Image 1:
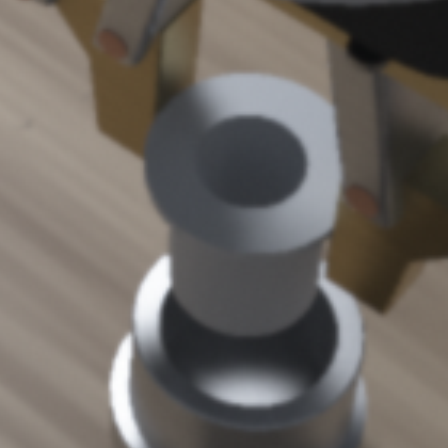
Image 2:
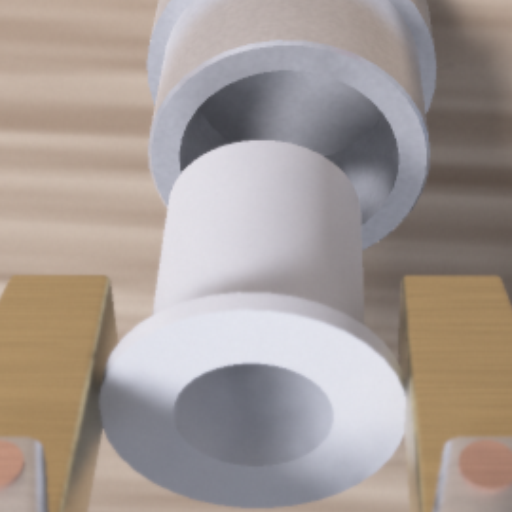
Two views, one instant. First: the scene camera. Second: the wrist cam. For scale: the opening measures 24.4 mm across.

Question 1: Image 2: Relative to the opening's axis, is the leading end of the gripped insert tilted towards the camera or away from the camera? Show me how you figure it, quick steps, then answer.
If it were straight, the gripped insert would be seen about 39° from end-on
It's seen about 43° from end-on
Its rear end leans 43 - 39 = 4° away from the camera, so its leading end points towards the camera
Answer: Towards
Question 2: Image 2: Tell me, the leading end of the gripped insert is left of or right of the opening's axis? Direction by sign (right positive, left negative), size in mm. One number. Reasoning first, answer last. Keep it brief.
Leading end at [264, 214], opening at [289, 162]
Gap along the axis ≈ 10.2 mm
Pushed straight in, it lands at [267, 156]
Its miss has a component of 21.9 px left
Scale that way ≈ 9.02 px/mm
Offset = 21.9 / 9.02 = 2.4 mm
Answer: -2.4
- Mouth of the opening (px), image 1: [248, 326]
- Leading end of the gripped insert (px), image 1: [243, 270]
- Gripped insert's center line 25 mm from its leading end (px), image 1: [250, 166]
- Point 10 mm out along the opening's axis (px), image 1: [253, 285]
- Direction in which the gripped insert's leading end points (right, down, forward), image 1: [0.09, 0.66, 0.75]
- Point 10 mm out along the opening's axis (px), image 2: [287, 220]
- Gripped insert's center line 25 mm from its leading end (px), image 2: [254, 405]
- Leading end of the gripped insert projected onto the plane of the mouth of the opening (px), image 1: [237, 311]
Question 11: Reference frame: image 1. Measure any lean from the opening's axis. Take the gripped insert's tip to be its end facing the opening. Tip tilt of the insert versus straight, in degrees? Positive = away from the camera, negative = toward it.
+3°
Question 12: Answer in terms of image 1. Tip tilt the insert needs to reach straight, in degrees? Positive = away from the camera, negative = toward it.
-3°
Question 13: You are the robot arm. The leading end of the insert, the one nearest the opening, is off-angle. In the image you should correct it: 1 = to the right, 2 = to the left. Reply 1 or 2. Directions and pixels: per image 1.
2
